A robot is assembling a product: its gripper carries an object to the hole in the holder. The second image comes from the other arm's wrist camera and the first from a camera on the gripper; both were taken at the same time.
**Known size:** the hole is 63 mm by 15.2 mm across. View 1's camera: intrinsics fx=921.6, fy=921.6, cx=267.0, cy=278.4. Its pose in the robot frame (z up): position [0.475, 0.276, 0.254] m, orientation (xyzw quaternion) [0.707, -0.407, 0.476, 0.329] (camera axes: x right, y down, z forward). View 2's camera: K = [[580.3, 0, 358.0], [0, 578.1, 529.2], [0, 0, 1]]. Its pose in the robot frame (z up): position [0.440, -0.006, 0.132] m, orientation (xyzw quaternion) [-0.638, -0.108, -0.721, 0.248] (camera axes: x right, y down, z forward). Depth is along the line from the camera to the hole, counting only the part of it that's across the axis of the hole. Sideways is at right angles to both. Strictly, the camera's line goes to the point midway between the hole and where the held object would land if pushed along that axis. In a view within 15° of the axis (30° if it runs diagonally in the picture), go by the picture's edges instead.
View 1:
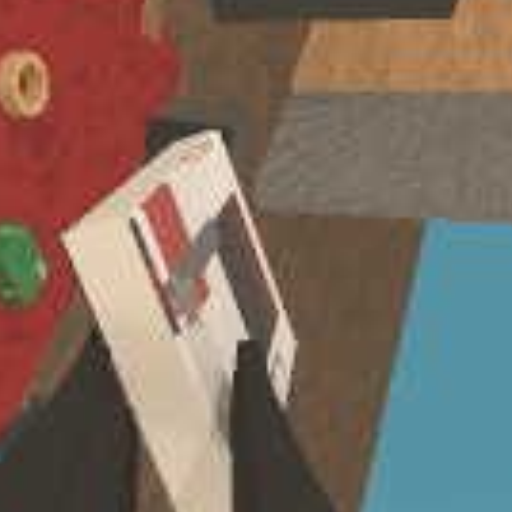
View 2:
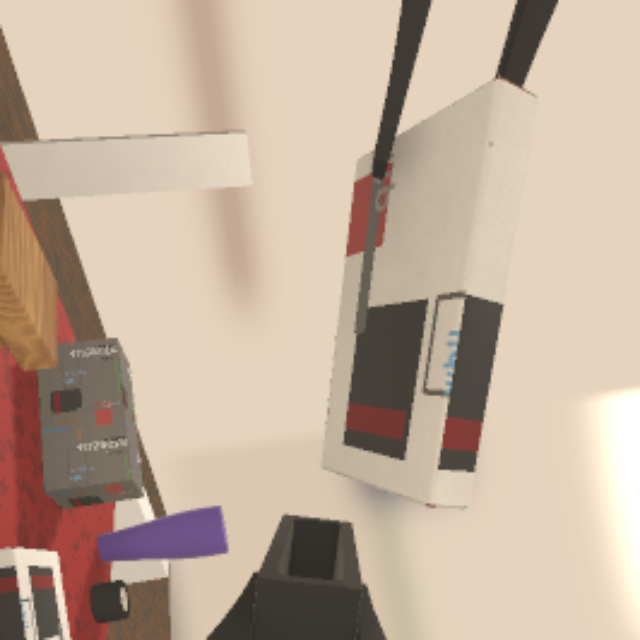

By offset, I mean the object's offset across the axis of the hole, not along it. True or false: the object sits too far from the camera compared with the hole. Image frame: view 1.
False
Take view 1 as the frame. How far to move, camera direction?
14 mm away from the camera.
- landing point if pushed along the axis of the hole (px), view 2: (376, 544)
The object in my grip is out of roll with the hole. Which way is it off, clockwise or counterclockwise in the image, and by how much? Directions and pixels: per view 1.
Counterclockwise, by 26.9°.
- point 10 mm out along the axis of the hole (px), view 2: (319, 508)
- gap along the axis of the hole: 17 mm
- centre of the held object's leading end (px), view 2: (384, 486)
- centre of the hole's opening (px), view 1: (177, 249)
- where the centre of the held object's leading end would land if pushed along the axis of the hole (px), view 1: (244, 231)
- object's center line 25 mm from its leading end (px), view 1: (222, 277)
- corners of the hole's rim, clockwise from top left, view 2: (294, 517), (340, 523), (344, 581), (276, 574)
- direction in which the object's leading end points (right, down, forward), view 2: [-0.13, 0.97, 0.21]
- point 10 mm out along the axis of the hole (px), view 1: (170, 260)
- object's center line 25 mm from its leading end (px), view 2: (397, 396)
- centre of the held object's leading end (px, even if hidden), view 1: (236, 248)
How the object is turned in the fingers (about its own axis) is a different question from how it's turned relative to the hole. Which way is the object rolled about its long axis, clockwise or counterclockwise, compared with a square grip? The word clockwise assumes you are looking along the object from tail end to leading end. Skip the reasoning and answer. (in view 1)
counterclockwise
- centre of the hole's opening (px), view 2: (314, 543)
